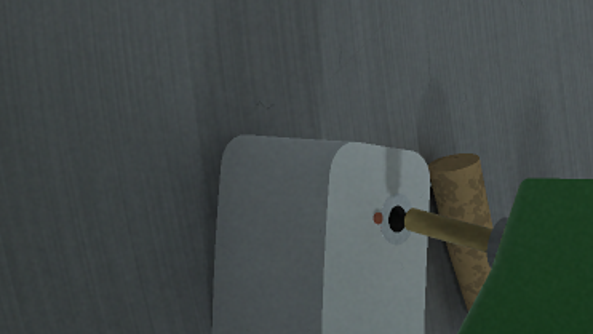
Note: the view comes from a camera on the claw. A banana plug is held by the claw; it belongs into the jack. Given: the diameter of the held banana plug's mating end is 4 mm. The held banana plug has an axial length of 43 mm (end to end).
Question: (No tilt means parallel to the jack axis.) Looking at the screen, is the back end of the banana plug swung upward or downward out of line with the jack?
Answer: downward

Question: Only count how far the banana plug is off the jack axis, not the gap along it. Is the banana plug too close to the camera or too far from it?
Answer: Too close

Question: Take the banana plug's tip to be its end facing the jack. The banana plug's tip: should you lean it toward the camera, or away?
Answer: away
